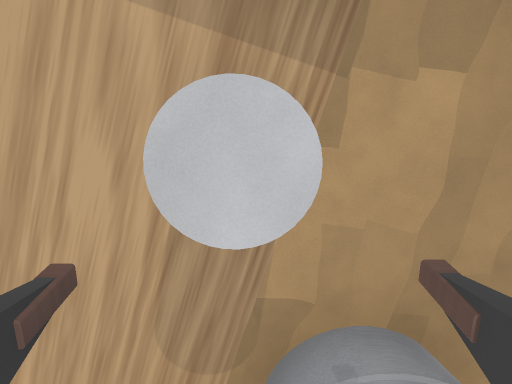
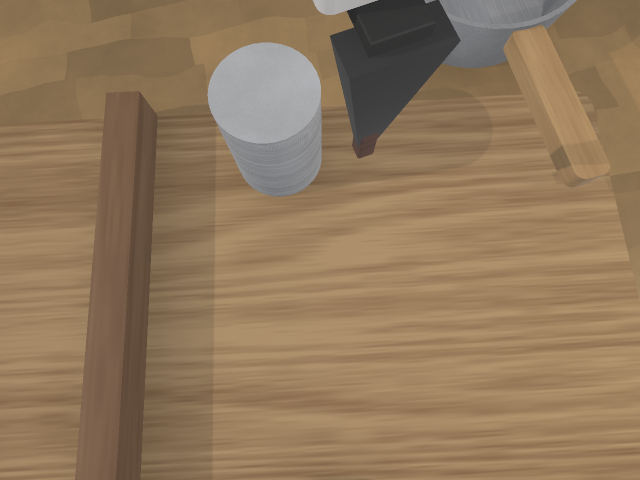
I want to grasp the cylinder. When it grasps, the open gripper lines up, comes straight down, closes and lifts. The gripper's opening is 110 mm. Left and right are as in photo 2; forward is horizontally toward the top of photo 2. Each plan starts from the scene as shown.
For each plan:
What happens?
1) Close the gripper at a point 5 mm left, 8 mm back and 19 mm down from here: It slips out as the fingers close.
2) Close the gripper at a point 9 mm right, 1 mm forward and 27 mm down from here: The fingers miss it, and close on air.
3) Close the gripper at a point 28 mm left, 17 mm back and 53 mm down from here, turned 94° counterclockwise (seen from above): It's held firmly, and lifts cleanly.
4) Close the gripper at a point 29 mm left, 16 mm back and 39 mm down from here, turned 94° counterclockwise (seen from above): It's held firmly, and lifts cleanly.
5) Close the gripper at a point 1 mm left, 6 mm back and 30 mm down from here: It slips out as the fingers close.
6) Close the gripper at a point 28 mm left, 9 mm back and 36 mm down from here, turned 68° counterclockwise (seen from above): It's held firmly, and lifts cleanly.
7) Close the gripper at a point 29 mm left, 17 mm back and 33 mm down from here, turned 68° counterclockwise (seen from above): It's held firmly, and lifts cleanly.
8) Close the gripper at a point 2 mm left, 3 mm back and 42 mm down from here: It slips out as the fingers close.
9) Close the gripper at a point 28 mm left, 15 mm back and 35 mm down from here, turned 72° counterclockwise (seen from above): It's held firmly, and lifts cleanly.
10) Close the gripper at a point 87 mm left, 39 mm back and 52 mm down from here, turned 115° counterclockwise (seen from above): A finger hits the cylinder on the way in.
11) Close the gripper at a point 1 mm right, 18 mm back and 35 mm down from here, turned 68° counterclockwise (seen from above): A finger hits the cylinder on the way in.
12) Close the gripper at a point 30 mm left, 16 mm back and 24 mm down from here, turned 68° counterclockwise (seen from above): It's held firmly, and lifts cleanly.
